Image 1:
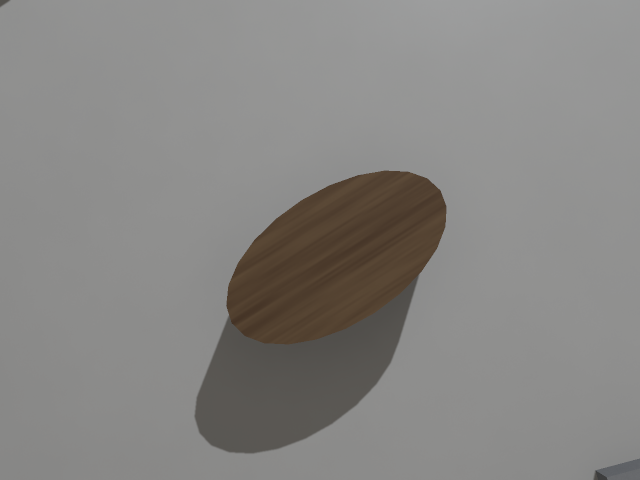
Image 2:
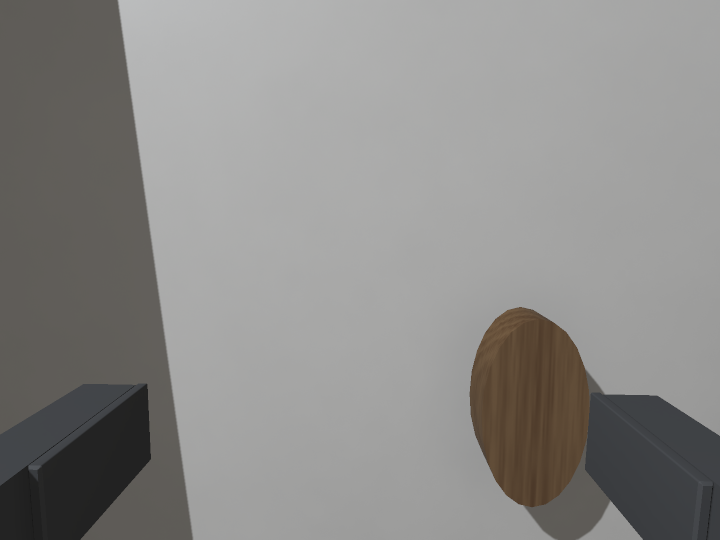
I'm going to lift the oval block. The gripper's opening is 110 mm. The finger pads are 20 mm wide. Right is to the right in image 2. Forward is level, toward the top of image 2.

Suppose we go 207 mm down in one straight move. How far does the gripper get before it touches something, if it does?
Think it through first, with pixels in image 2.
Path of the gripper's tip: (366, 426) to (368, 288)
Height above the table: 186 mm to -21 mm
After 186 mm, a finger hits the table at (457, 280).
Answer: About 186 mm
